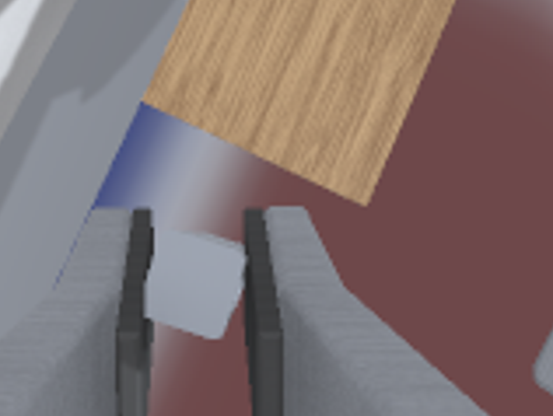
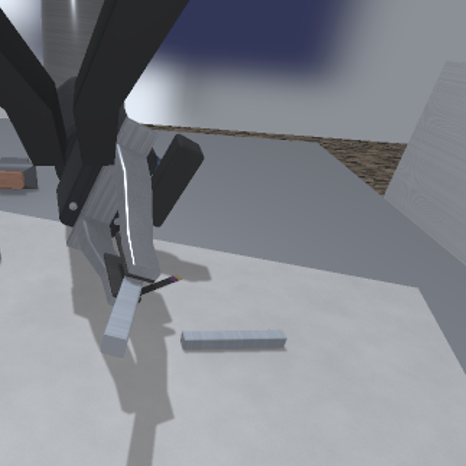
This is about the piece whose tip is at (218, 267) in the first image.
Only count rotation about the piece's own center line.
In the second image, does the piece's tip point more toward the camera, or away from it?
toward
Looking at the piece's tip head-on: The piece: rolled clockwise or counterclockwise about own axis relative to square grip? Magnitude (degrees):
counterclockwise, 18°
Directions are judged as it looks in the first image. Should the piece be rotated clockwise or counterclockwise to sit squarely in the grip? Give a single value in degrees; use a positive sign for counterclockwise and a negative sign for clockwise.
+18
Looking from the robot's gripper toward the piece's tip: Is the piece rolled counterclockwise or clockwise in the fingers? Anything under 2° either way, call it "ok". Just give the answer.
clockwise
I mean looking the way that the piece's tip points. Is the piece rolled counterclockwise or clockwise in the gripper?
clockwise
